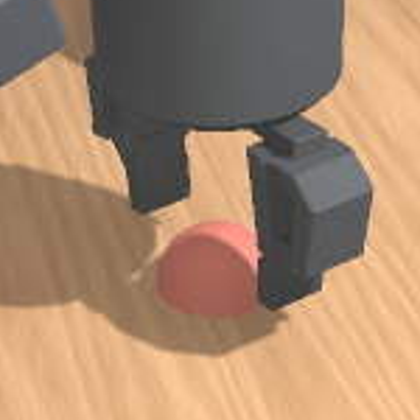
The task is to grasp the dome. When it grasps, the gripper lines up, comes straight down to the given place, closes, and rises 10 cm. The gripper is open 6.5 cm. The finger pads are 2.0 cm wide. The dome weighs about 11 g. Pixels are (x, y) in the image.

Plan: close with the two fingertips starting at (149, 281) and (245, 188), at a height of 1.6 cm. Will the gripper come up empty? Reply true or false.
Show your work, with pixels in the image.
Way in: clear.
The fingers overlap it by 0.5 cm from their tips.
They meet a corner or a slope.
That's too steep for friction to hold.
Answer: true
